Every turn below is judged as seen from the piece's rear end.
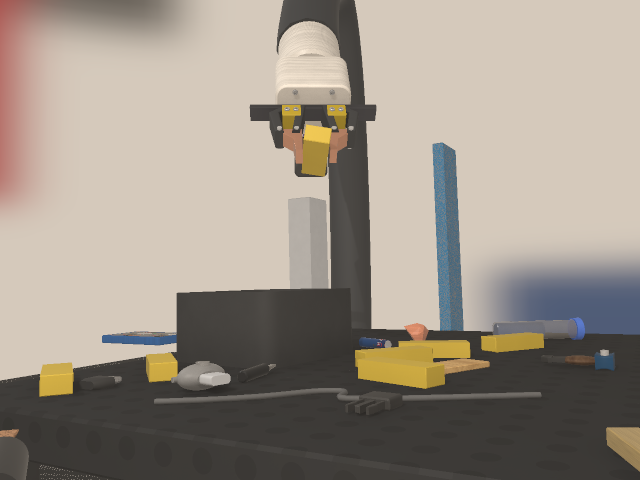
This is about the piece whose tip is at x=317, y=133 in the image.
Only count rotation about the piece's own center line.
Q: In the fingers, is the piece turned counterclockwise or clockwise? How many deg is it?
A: 10 degrees counterclockwise
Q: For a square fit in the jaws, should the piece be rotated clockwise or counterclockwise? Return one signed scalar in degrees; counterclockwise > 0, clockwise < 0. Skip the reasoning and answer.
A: -10
